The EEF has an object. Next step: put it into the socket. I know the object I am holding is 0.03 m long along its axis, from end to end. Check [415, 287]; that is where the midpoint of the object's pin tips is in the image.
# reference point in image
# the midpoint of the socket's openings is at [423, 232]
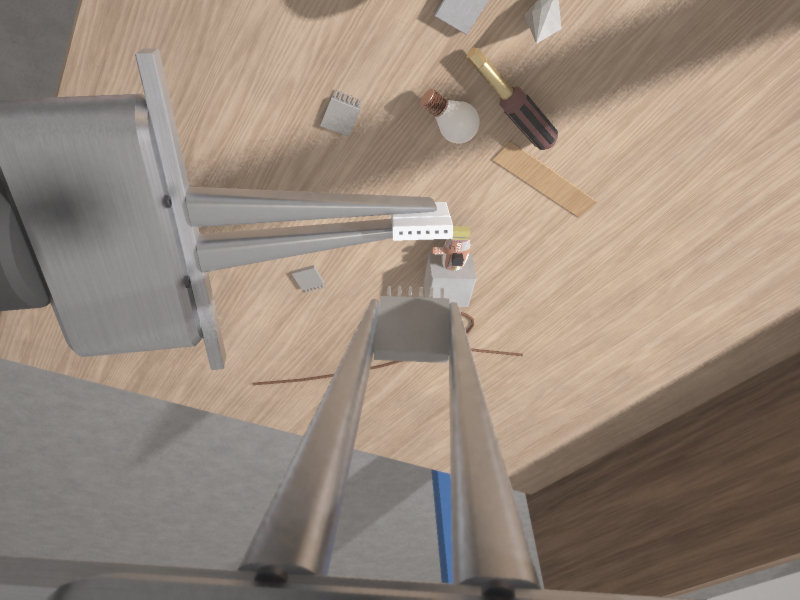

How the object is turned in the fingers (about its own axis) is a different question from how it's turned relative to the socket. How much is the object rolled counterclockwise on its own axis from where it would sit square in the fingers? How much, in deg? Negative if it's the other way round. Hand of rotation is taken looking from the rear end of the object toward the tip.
0
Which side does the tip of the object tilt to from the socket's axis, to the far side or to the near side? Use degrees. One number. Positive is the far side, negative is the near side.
-10
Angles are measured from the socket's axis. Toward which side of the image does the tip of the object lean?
Right
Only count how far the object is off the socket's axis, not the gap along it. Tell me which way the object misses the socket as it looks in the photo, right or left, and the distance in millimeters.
Left, 5.8 millimeters
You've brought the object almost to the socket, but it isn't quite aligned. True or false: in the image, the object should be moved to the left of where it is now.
False
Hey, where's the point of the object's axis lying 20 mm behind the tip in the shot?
[412, 332]
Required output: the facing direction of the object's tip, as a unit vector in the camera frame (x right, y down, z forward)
[0.06, -0.69, 0.72]
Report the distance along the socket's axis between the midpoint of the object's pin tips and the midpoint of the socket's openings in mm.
39.8 mm
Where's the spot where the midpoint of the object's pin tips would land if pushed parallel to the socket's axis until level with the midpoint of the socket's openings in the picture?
[408, 234]
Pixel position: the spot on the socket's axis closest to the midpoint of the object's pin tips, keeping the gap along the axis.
[433, 285]
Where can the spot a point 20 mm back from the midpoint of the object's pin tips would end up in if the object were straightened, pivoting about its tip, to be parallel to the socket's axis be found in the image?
[420, 322]
